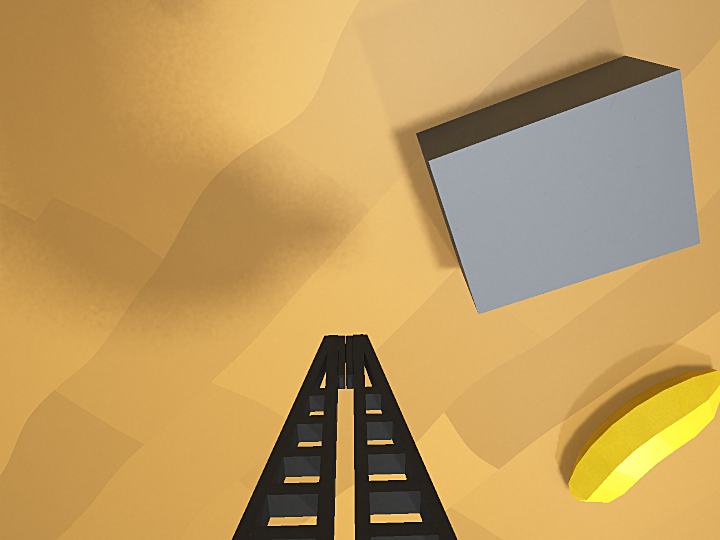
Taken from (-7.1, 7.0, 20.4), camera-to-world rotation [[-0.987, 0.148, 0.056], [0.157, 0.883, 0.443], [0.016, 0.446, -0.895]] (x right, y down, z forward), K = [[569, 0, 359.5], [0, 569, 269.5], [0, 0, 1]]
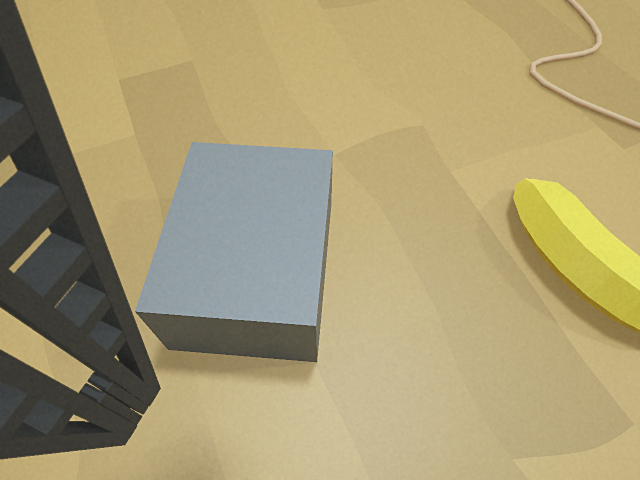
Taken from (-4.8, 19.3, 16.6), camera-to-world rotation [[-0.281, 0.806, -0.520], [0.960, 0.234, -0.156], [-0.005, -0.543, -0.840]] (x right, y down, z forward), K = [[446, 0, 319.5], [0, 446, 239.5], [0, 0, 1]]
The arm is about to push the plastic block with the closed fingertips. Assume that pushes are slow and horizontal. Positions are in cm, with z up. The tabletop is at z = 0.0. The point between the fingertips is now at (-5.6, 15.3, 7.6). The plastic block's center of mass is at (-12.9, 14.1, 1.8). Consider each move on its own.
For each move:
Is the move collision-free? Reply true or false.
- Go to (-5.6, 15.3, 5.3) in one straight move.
true
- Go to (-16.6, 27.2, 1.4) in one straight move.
false
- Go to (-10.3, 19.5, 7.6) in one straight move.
true
